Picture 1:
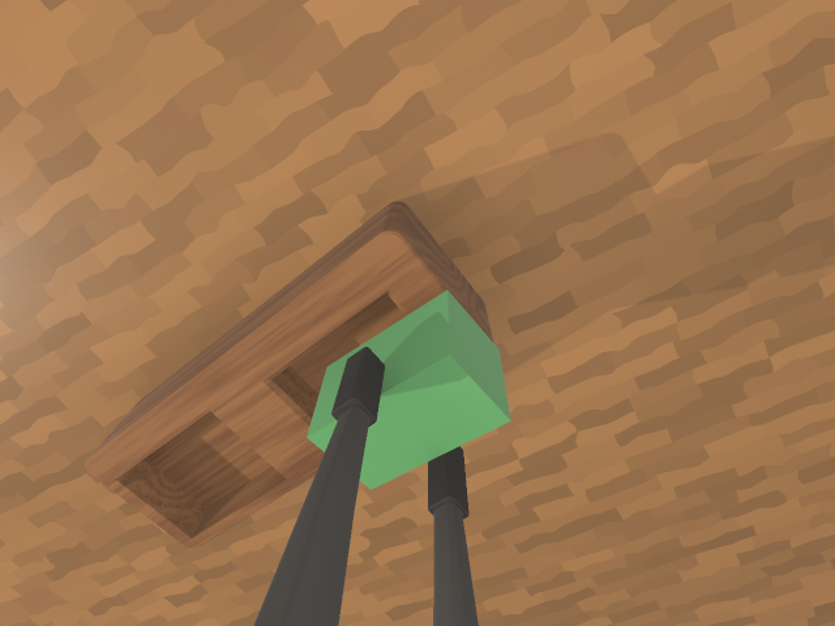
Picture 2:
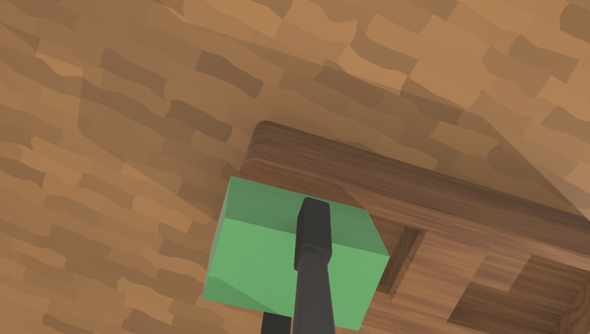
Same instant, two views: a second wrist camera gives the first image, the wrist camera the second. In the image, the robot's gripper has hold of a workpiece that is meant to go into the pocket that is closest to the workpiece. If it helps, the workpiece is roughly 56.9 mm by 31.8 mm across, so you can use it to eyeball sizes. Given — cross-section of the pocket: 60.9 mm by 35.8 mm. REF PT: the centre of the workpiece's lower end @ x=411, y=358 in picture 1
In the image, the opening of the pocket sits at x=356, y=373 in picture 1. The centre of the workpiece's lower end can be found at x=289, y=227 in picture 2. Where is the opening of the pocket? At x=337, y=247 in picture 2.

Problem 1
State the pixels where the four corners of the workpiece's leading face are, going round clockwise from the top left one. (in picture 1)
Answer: x=327, y=366, x=447, y=289, x=499, y=349, x=380, y=415

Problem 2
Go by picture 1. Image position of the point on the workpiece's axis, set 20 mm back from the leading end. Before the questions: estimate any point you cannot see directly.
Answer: x=408, y=395

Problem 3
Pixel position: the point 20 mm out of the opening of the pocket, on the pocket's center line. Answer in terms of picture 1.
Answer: x=349, y=404

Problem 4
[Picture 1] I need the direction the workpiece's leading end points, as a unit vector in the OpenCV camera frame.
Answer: [0.05, -0.54, 0.84]

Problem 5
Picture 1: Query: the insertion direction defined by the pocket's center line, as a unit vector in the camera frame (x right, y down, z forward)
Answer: [0.04, -0.42, 0.91]

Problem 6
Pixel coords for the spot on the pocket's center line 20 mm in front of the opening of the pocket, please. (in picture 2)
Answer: x=340, y=276

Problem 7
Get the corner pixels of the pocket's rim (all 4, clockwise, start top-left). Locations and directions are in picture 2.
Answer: x=281, y=191, x=421, y=232, x=388, y=296, x=258, y=260

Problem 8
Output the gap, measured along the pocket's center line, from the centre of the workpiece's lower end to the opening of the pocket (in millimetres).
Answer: 4.3

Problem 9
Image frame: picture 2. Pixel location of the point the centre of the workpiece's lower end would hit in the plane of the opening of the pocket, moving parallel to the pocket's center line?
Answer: x=289, y=221

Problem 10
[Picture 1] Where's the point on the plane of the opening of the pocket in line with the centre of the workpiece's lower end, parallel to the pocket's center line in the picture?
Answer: x=411, y=352

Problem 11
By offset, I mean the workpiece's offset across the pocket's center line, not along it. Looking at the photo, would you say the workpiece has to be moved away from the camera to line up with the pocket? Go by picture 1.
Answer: Yes

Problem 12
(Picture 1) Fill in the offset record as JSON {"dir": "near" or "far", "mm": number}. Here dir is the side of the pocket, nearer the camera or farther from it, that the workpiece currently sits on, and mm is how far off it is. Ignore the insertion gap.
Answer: {"dir": "near", "mm": 13.4}

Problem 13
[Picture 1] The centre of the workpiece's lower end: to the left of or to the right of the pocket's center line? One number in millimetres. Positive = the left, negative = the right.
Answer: -19.6

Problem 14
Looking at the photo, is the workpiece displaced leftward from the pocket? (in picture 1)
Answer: No

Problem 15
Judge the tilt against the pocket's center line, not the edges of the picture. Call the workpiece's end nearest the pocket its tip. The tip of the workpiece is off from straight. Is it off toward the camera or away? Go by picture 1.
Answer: toward

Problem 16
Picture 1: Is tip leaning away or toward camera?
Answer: toward

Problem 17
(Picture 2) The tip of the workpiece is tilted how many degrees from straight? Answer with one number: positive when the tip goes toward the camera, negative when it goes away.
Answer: -4°

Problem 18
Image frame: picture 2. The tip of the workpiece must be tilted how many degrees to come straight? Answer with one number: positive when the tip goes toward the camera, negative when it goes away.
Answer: +4°

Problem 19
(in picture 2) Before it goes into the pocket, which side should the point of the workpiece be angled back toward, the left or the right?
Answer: It should be angled back toward the right.

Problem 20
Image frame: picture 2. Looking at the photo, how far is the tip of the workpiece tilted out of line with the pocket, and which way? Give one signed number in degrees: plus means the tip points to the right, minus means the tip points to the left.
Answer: -7°
